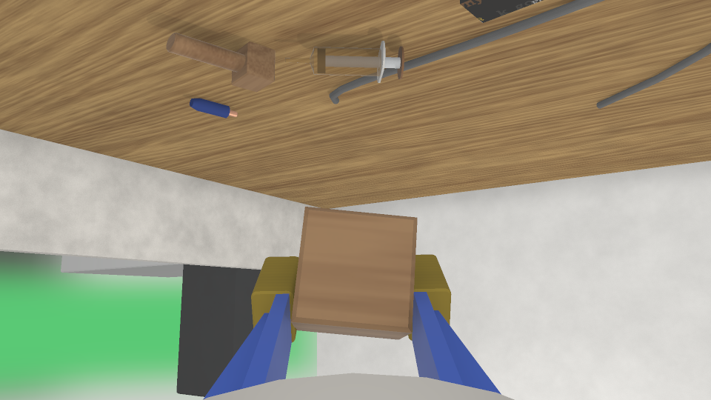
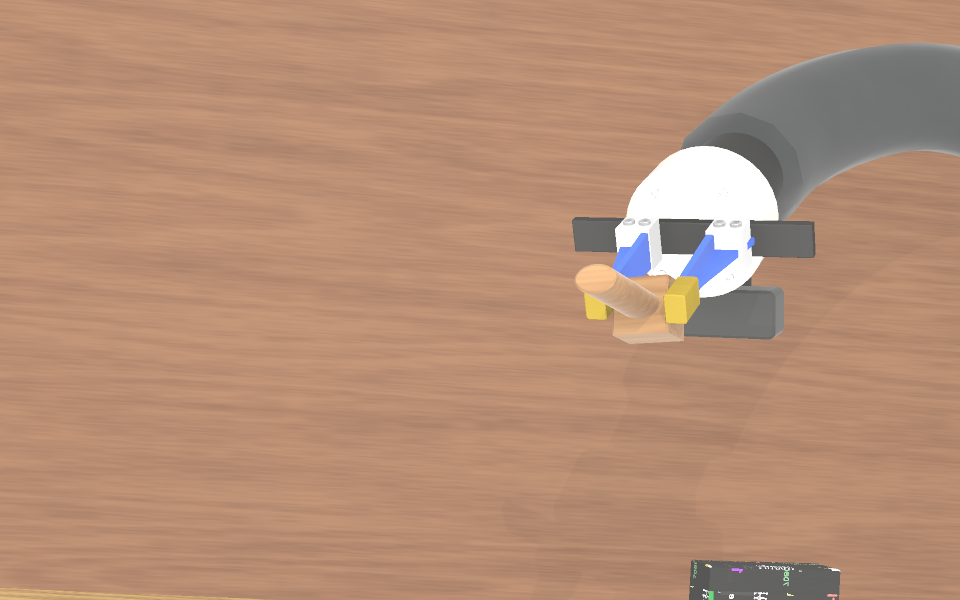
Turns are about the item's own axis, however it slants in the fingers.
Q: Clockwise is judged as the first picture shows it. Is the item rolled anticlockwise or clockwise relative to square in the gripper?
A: clockwise
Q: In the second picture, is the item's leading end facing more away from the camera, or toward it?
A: toward
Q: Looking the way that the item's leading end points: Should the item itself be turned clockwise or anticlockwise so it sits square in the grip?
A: anticlockwise
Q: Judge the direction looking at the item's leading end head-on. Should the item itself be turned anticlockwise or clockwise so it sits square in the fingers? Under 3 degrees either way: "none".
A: clockwise
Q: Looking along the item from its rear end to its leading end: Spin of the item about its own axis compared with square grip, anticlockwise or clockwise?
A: clockwise
